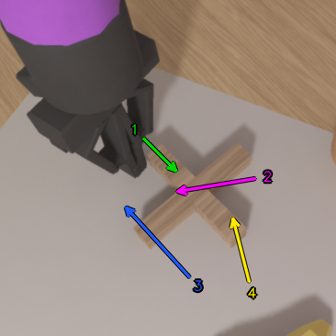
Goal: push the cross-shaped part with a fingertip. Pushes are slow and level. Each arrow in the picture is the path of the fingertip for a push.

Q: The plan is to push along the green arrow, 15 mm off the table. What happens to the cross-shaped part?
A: It slides along with almost no turn.
